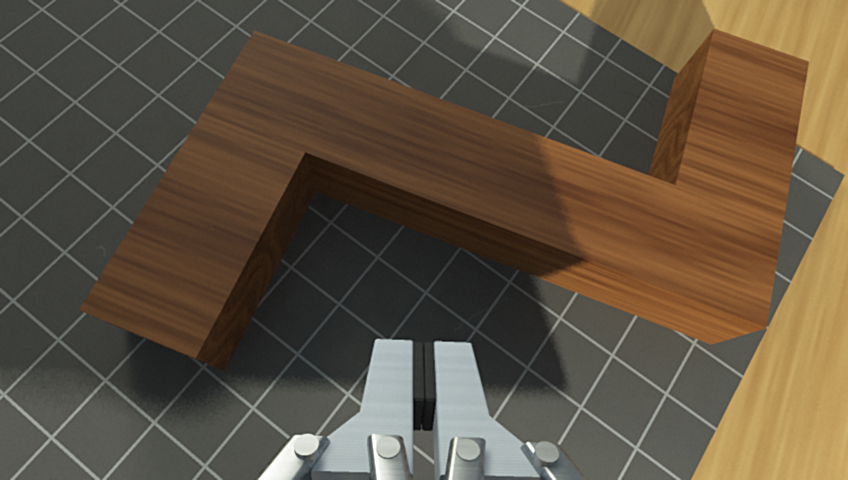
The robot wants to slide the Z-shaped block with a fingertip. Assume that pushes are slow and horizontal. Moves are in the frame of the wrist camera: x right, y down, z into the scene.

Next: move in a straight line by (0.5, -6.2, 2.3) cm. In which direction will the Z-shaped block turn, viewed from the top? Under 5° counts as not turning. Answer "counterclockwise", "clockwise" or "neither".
clockwise
